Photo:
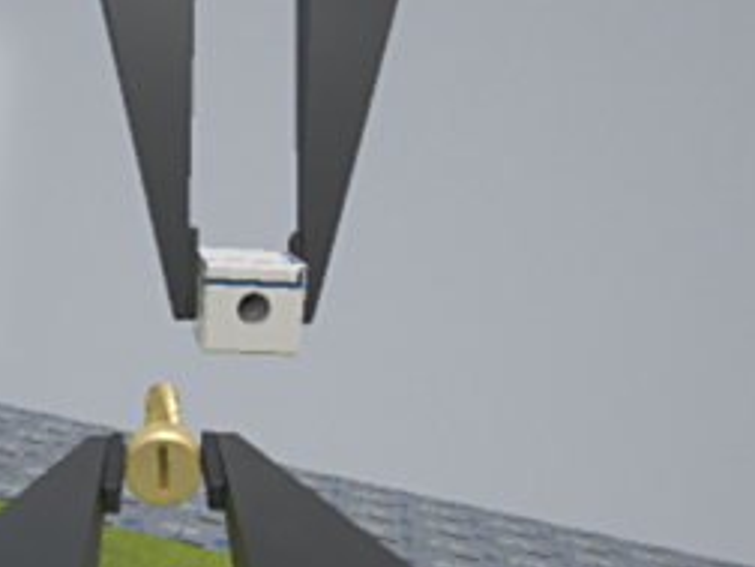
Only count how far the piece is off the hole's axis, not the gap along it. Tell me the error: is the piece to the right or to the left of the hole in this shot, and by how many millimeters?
To the left, 20.0 millimeters
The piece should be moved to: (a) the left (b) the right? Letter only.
b
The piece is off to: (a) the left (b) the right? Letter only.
a
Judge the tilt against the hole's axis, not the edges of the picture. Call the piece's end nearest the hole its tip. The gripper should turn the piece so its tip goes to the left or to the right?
So the tip goes to the left.
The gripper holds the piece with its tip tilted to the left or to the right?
The tip is tilted to the right.
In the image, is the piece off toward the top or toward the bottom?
Bottom
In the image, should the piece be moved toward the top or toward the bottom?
Top
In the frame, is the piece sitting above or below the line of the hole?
Below
